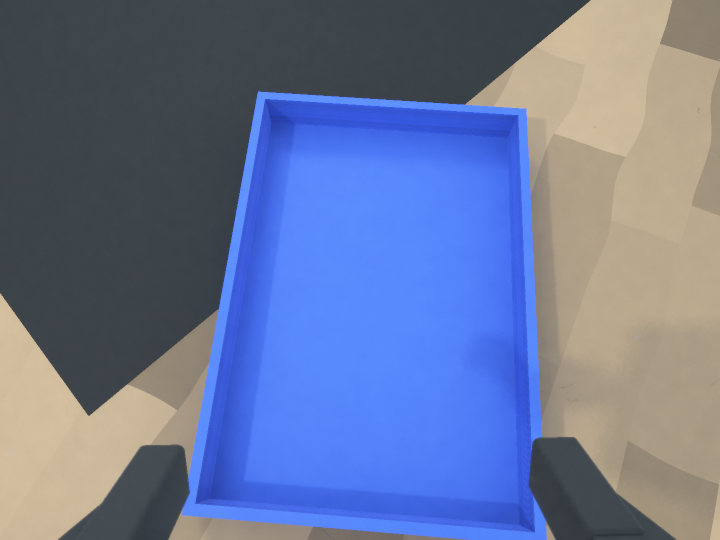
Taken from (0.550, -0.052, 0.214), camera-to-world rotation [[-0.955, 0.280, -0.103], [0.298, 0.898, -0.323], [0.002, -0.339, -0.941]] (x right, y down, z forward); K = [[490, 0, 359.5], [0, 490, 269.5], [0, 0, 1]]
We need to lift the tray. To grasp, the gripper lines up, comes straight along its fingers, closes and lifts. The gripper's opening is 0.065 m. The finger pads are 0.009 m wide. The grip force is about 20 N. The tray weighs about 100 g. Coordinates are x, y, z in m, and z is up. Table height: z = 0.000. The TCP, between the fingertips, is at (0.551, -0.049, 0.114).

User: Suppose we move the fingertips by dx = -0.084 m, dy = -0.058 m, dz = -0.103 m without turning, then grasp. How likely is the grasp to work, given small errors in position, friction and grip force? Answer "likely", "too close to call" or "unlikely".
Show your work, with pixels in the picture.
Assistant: Open fingertips: (427, 262) and (574, 260)
Their height above the table: 0.011 m
Way in: clear.
The fingers overlap it by 0.015 m from their tips.
Width at the pads: 0.005 m
Once gripped, the pads press on it head-on.
Weight: about 100 g
Center of mass: (377, 293)
The pads can hold that.
Answer: likely
